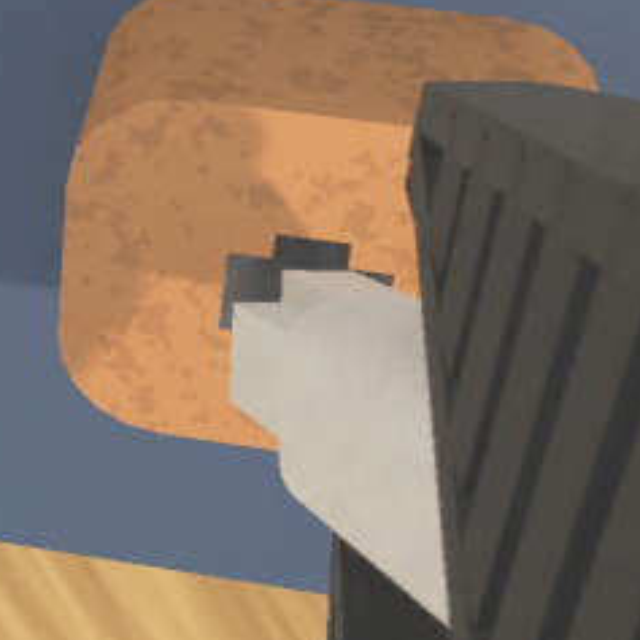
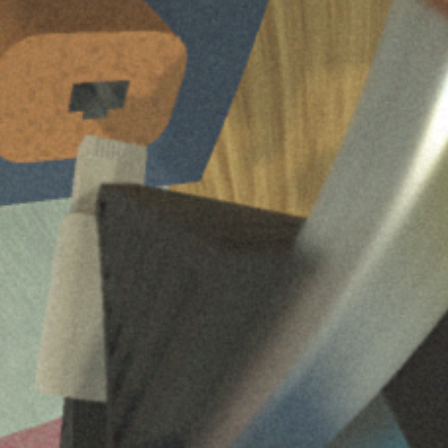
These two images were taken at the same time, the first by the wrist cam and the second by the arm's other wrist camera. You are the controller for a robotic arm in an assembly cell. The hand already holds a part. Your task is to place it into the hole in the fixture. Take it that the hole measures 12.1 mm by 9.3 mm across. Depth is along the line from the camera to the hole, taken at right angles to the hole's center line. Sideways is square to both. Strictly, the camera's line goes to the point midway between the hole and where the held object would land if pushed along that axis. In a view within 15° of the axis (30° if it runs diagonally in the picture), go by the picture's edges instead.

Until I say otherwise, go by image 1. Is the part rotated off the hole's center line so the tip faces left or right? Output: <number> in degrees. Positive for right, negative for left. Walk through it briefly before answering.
Tip at [312, 351]
10 mm back along its center line: [368, 383]
If it were straight, that would be at [305, 450]
The difference has a component of 56.9 px right
At about 16.37 px/mm, that's 56.9 / 16.37 = 3.5 mm
Its tail end leans asin(3.5 / 10) = 20° that way, so its tip points left
Answer: -20
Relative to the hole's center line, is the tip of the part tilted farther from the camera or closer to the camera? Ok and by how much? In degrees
farther, 28°
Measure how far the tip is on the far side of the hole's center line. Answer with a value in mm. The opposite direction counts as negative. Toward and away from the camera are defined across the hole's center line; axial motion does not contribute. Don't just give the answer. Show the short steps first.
Image 1: tip at [312, 351], hole at [304, 302]
Image 2: tip at [111, 146], hole at [99, 96]
Let g be the gap along the axis, d the offset away from image 1's camera, and s the offset to the right in image 1
s ≈ 0.8 mm
In image 1 it looks 3.2 mm out along the axis: 0.6 g + 0.8 d = 3.2
In image 2 it looks 9.2 mm out along the axis: 0.68 g - 0.63 d - 0.38 s = 9.2
Solving: g = 10.4 mm, d = -3.8 mm
Answer: -3.8
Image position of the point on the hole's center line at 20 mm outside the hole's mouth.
[289, 489]
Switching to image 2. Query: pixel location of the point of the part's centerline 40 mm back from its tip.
[84, 364]
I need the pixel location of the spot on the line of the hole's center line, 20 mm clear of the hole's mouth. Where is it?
[139, 165]
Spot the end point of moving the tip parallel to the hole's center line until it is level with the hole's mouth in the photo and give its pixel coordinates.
[92, 112]
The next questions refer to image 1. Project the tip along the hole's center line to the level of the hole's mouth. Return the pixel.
[319, 261]
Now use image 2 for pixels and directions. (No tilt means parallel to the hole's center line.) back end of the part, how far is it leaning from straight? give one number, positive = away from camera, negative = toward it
+14°
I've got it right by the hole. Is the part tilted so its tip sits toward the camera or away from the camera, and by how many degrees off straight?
Tip toward the camera, 14°
